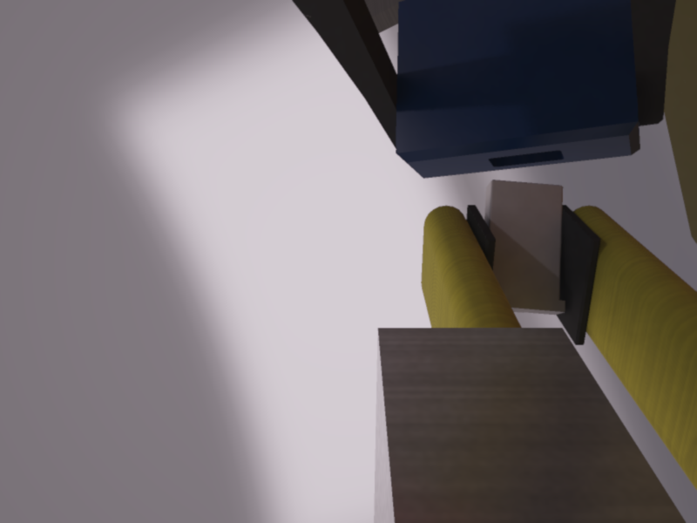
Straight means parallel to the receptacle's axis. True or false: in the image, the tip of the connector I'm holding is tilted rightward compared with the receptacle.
True
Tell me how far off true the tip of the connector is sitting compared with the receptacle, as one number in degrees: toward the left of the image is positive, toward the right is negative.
-3°
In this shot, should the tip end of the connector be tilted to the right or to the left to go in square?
It should be tilted to the left.
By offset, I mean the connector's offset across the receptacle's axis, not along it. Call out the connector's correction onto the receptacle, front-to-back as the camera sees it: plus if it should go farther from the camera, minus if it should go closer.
+3 mm
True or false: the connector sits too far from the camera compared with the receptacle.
False
